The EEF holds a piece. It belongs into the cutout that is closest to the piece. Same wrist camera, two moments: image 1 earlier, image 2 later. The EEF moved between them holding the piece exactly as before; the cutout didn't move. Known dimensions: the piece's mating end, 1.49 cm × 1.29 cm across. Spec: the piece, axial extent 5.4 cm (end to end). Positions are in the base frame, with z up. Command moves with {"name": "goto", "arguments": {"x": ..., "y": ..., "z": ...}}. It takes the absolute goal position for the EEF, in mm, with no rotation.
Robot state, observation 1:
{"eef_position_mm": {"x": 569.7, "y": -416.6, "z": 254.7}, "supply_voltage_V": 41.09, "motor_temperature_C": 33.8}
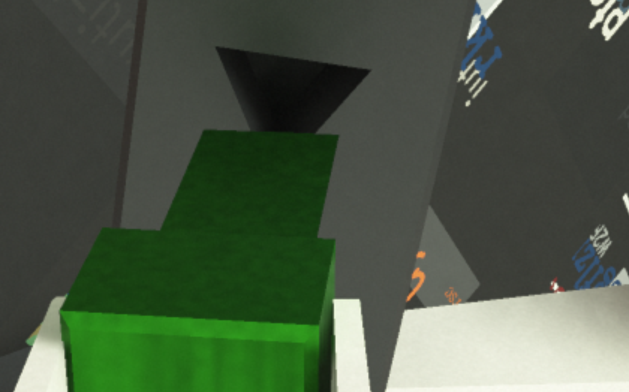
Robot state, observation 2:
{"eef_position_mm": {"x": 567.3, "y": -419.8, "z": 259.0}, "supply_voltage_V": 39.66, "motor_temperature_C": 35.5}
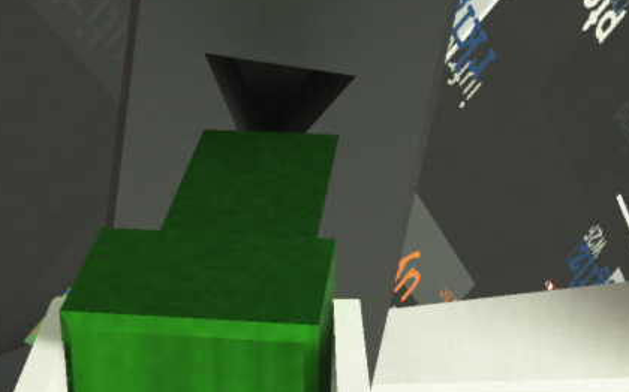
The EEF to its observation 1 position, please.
{"name": "goto", "arguments": {"x": 569.7, "y": -416.6, "z": 254.7}}
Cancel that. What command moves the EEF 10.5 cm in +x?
{"name": "goto", "arguments": {"x": 672.3, "y": -419.8, "z": 259.0}}
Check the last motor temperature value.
35.5 C
